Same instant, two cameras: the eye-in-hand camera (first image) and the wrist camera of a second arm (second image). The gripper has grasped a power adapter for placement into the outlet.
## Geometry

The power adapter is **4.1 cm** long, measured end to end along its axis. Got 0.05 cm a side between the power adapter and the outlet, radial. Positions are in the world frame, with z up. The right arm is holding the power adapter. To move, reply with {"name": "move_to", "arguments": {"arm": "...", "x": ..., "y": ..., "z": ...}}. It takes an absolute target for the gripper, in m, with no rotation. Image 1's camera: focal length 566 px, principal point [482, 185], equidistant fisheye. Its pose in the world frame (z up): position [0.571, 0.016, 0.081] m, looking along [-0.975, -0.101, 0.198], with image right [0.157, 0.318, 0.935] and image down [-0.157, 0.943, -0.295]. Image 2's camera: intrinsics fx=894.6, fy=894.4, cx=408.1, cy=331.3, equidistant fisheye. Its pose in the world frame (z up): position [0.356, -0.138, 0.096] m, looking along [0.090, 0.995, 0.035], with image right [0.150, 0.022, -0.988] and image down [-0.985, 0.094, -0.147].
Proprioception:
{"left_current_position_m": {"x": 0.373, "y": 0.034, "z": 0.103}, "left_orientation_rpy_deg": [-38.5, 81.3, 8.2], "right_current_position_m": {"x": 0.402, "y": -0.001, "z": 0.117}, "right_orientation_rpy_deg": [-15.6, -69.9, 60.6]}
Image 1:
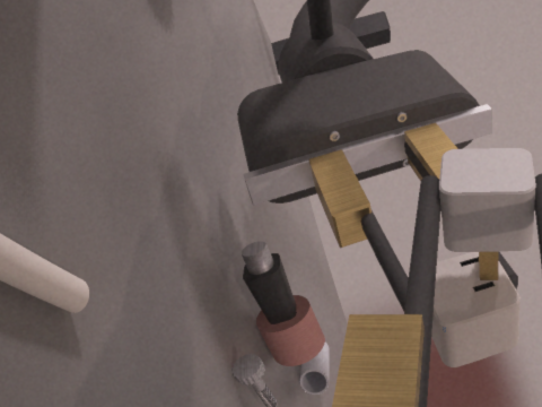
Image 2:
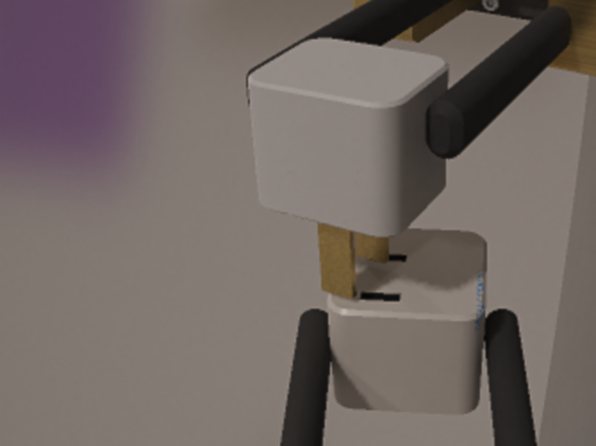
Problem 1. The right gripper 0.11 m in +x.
{"name": "move_to", "arguments": {"arm": "right", "x": 0.512, "y": -0.001, "z": 0.117}}
